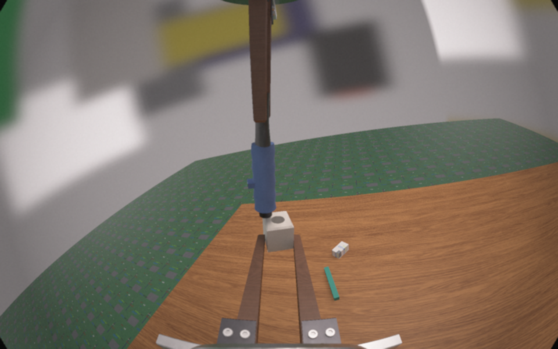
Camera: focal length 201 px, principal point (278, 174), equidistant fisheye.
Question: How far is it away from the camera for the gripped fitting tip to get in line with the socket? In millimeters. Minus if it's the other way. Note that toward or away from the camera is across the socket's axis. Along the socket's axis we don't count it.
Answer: -0.9

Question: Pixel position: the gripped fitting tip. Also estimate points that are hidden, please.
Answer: (265, 215)

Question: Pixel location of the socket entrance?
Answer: (277, 219)

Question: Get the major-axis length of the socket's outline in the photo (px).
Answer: 14 px

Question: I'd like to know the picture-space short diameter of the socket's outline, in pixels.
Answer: 8 px

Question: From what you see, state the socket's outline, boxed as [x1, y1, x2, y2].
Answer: [270, 215, 284, 223]

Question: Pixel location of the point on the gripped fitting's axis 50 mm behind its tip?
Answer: (262, 143)

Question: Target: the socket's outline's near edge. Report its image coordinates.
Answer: (278, 223)

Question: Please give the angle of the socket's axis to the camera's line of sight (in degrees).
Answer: 56°

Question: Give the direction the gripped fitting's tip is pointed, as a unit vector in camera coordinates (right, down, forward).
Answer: [0.01, 0.93, 0.36]

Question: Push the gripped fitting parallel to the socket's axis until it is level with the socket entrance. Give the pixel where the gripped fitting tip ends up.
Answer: (265, 219)
